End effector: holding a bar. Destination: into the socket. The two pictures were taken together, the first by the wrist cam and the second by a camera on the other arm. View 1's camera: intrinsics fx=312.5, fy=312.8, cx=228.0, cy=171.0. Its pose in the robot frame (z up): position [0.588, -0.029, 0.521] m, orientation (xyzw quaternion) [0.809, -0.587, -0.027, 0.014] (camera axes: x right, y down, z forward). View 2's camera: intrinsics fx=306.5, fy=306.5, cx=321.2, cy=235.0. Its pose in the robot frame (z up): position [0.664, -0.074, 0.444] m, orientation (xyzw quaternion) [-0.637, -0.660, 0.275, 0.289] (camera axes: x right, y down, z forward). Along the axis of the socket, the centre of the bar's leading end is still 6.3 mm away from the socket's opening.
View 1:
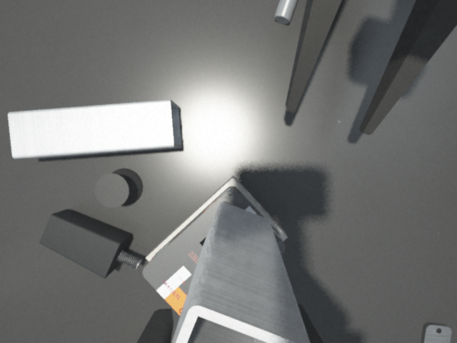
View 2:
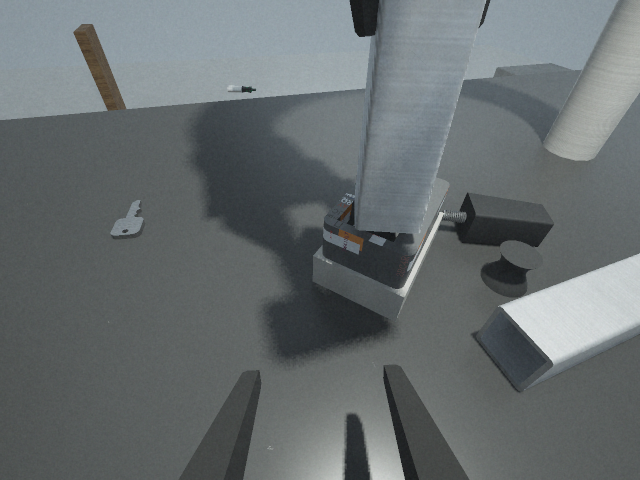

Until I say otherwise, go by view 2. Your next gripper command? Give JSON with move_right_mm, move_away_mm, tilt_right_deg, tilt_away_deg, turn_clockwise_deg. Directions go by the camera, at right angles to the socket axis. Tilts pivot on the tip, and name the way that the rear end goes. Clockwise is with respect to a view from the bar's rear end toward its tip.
{"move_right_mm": -4.1, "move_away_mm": 6.1, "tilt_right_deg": 2, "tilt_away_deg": -4, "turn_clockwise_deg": 26}

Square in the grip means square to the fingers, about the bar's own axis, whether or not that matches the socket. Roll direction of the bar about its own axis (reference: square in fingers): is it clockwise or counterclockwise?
Clockwise

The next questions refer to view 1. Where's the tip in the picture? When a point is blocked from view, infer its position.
(236, 234)

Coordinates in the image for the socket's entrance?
(236, 244)

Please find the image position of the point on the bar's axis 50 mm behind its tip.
(234, 276)

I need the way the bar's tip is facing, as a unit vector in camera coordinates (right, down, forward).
[0.04, -0.13, 0.99]

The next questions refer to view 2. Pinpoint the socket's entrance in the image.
(376, 214)

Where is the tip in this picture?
(385, 213)

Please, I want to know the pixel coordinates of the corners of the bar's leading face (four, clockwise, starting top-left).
(354, 195), (411, 198), (421, 234), (354, 230)

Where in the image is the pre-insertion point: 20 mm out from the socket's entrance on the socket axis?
(382, 181)

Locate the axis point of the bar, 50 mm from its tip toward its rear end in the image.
(404, 107)

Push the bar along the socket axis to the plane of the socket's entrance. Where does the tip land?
(382, 222)

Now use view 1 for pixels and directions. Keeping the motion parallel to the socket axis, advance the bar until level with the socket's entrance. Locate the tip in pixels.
(236, 232)

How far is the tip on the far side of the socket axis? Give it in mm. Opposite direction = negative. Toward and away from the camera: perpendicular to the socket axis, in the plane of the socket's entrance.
-7.4

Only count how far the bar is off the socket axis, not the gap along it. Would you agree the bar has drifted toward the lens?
Yes
